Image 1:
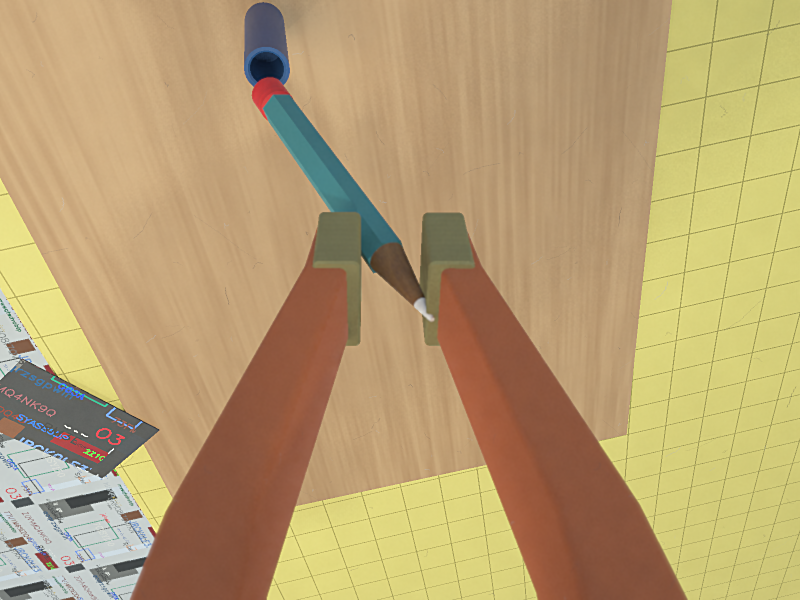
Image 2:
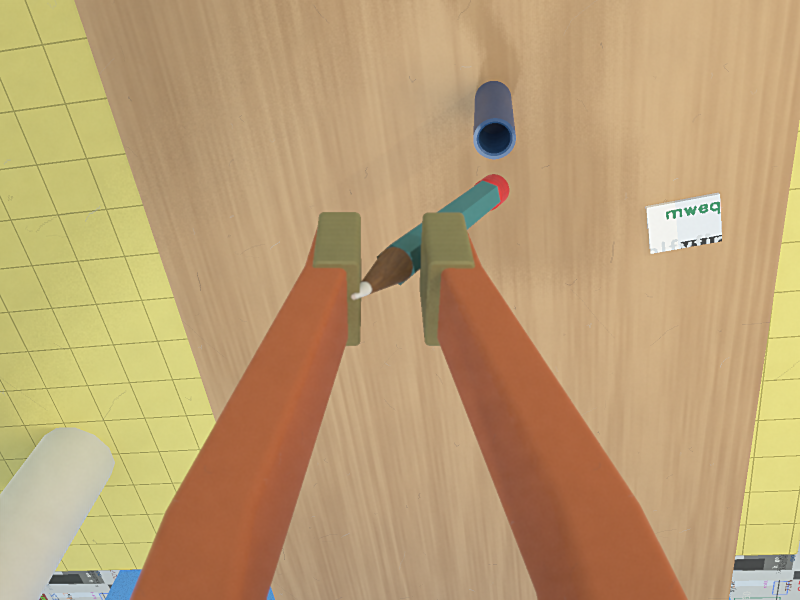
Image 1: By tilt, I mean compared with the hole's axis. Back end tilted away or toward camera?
away
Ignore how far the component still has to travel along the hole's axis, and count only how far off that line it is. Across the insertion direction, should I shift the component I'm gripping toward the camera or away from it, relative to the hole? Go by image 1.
I should shift it away from the camera.
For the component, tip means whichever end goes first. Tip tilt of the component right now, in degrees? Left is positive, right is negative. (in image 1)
+18°
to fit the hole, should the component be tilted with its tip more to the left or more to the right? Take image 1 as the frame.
right
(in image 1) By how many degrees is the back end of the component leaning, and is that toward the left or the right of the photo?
18°, toward the right.
